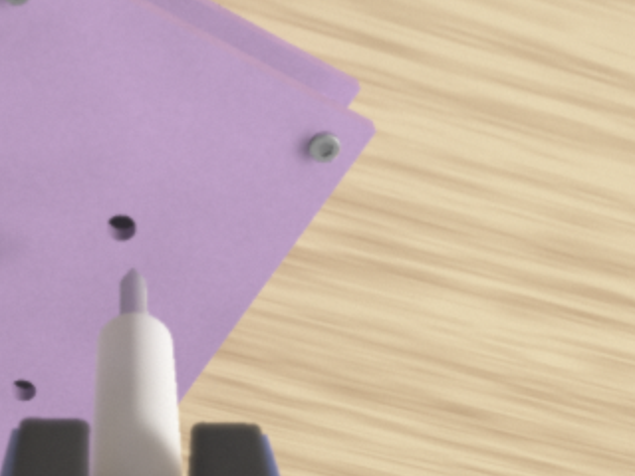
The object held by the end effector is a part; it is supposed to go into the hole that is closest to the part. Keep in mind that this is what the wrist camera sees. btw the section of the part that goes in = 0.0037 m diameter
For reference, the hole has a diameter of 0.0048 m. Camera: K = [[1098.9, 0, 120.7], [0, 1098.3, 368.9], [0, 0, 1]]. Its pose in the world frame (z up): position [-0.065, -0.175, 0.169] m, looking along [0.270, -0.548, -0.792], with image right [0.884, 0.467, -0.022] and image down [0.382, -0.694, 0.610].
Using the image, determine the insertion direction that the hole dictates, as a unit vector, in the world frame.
[0.00, 0.00, -1.00]
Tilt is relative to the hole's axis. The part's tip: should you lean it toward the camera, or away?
toward
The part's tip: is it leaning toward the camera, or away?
away
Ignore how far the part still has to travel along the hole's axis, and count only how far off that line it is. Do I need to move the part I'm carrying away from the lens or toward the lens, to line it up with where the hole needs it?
I need to move it away from the lens.
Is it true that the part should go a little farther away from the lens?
Yes
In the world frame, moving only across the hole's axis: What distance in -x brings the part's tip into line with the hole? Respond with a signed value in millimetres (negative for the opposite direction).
1.1
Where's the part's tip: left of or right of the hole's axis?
right
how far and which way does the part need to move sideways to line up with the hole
2.0 mm left
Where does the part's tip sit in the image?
x=132, y=269
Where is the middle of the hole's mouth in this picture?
x=121, y=228
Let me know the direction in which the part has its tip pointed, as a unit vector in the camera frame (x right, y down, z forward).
[0.00, -0.49, 0.87]
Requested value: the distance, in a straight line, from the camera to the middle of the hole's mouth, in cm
17.4 cm
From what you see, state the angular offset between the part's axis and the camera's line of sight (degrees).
24 degrees
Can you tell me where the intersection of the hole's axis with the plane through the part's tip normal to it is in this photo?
x=119, y=276
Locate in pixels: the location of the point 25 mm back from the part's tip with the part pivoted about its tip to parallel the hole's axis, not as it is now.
x=130, y=374
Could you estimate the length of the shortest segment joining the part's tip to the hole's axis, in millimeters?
2.4 mm
